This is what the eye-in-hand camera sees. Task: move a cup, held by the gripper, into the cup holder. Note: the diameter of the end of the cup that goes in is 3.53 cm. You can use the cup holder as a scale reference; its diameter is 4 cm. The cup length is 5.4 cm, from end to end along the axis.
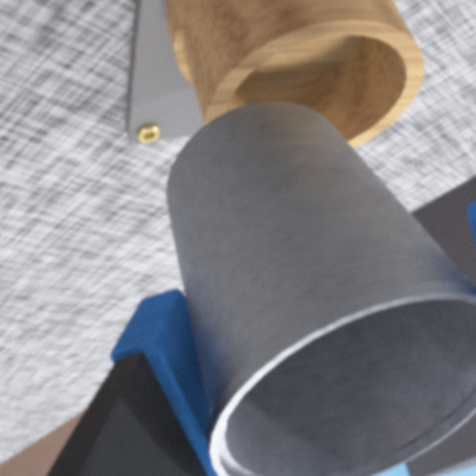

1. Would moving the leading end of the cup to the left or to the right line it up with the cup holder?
right

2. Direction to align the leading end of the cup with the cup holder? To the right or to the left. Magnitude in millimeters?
right, 16.7 mm

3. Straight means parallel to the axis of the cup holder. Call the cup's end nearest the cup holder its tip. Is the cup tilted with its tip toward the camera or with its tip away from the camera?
It's tilted 18° with its tip away from the camera.

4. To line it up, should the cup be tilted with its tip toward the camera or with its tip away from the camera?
Tilt it 18° with its tip toward the camera.

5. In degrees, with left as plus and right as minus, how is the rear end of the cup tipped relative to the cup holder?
-6°

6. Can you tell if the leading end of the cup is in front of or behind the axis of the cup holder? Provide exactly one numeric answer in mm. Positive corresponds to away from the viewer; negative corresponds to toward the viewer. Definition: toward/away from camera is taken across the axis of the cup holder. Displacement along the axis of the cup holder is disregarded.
-7.0
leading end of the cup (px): (257, 181)
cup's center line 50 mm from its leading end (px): (361, 391)
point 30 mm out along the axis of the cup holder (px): (366, 221)
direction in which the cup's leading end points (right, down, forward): [-0.38, -0.74, 0.55]
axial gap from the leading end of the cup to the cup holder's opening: 17.5 mm
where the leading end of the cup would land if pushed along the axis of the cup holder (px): (234, 111)
